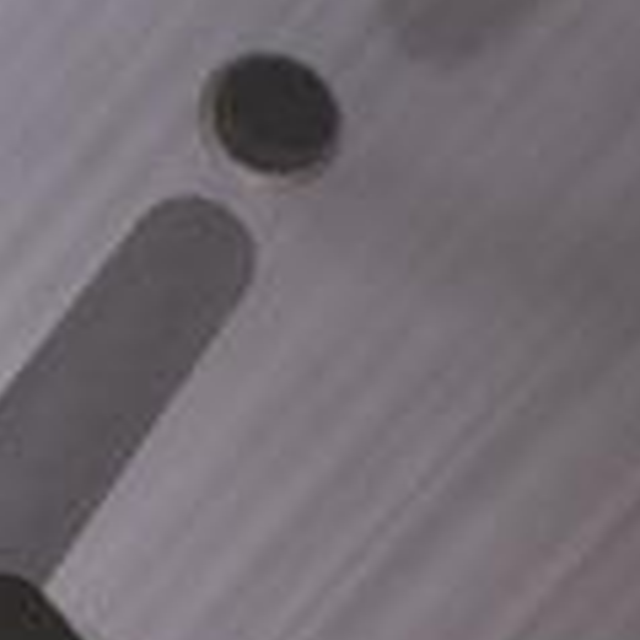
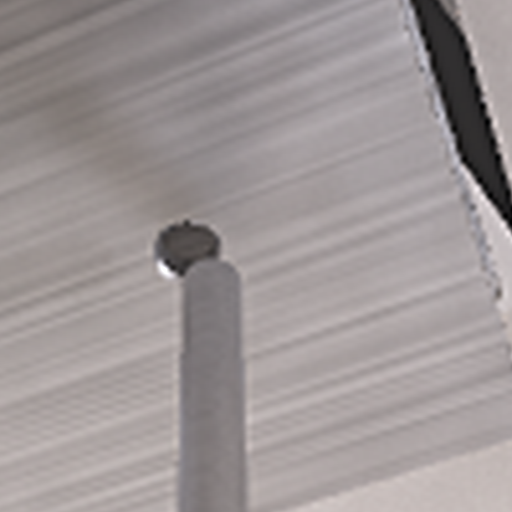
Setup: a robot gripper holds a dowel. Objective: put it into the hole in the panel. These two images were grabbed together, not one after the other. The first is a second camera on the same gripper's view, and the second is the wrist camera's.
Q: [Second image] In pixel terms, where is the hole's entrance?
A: (188, 253)

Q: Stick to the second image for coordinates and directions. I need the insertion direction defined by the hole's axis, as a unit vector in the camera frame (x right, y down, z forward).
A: [0.00, -0.70, 0.71]

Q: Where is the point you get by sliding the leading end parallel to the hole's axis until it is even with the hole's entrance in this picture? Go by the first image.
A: (248, 178)

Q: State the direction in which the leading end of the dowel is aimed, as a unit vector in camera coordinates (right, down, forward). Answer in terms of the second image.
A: [0.00, -0.70, 0.71]

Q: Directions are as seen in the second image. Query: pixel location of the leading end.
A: (212, 285)

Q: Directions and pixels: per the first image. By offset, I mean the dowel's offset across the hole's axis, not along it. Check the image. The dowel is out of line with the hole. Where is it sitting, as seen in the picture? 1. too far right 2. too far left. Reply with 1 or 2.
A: 2

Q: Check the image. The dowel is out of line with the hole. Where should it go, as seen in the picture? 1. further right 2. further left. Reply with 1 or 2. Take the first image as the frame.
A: 1

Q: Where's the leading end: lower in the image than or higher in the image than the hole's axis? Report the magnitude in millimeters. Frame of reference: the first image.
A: 3.5 mm lower

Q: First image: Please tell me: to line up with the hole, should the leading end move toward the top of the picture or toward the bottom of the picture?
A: up

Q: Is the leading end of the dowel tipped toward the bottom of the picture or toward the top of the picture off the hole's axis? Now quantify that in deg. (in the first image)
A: 0 degrees

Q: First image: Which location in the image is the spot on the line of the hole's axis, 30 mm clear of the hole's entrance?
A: (115, 330)

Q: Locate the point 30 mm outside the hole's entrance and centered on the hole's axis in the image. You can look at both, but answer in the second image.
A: (185, 396)

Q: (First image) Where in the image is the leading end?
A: (193, 255)

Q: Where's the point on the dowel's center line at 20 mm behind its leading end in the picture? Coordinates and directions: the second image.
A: (212, 386)

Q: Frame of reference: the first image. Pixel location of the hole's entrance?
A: (270, 121)

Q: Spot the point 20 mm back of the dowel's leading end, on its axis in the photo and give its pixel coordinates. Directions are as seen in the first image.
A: (80, 408)

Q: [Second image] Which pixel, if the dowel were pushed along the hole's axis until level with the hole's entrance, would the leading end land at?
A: (212, 234)
